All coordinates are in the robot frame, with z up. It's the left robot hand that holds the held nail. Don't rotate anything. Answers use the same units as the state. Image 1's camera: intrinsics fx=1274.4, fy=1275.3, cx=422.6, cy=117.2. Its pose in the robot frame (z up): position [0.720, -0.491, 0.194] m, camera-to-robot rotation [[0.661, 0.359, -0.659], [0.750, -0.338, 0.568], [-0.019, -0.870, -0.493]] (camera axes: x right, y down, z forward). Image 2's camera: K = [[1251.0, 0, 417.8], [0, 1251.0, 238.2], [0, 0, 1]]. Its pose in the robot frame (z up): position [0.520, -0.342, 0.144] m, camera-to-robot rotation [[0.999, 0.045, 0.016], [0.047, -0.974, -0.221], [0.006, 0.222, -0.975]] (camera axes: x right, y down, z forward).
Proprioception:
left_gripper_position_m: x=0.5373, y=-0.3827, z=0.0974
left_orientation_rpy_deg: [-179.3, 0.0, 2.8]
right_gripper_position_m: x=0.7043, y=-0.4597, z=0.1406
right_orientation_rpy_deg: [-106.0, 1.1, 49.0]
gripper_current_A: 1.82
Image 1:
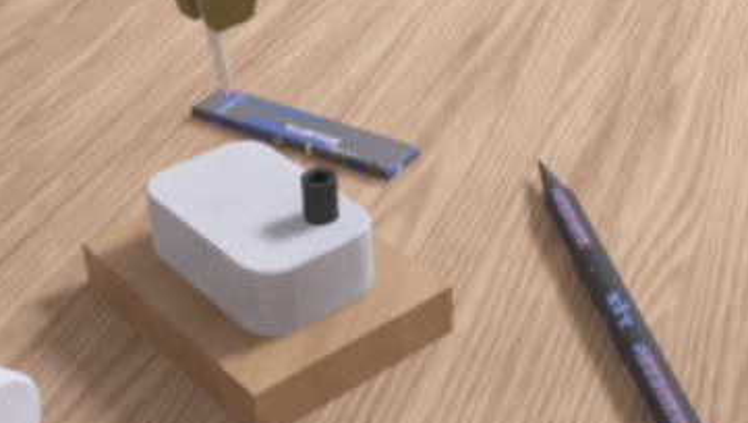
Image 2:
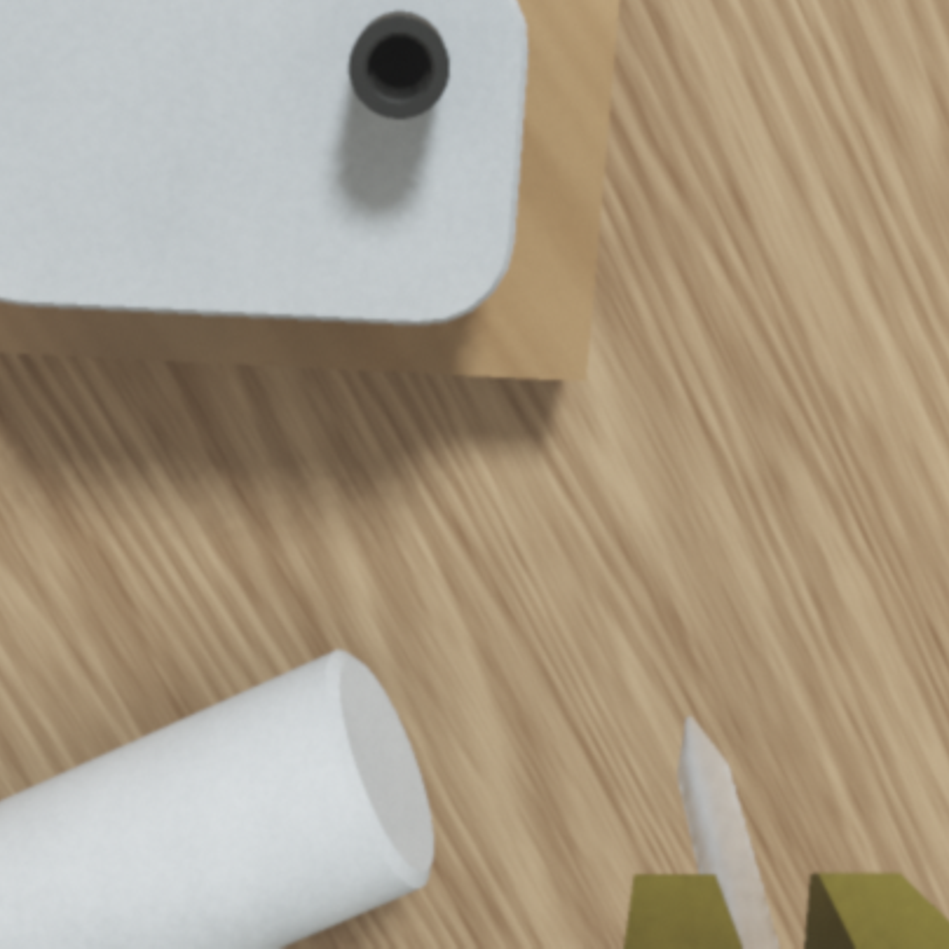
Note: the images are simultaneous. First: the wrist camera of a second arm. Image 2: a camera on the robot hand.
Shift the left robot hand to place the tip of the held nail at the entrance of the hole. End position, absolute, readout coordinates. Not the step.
x=0.5193, y=-0.3508, z=0.0577
